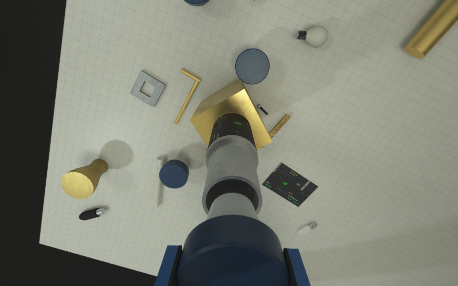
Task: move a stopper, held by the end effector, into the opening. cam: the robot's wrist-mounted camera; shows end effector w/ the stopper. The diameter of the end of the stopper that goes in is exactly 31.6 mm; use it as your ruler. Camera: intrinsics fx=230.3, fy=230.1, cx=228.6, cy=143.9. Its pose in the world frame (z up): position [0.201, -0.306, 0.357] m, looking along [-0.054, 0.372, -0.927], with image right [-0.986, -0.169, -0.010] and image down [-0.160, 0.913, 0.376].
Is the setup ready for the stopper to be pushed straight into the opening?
Yes. It's lined up and straight, so push it straight in.

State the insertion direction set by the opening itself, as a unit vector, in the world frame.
[0.00, 0.00, -1.00]

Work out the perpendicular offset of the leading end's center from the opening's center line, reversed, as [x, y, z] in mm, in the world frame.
[0.0, 0.3, 0.0]

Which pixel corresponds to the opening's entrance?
(232, 202)

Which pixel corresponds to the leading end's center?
(232, 211)

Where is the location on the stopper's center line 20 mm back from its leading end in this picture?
(232, 237)

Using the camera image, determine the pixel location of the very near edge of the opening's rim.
(232, 179)

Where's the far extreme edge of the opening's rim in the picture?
(232, 223)

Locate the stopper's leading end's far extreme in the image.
(232, 228)

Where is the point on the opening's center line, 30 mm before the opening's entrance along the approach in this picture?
(232, 239)

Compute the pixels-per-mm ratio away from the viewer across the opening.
1.4

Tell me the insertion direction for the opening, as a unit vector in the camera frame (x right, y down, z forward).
[0.01, -0.38, 0.93]

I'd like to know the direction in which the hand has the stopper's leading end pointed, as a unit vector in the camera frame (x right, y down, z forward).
[0.01, -0.38, 0.93]

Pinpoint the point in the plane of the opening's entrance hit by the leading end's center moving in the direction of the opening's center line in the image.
(232, 201)
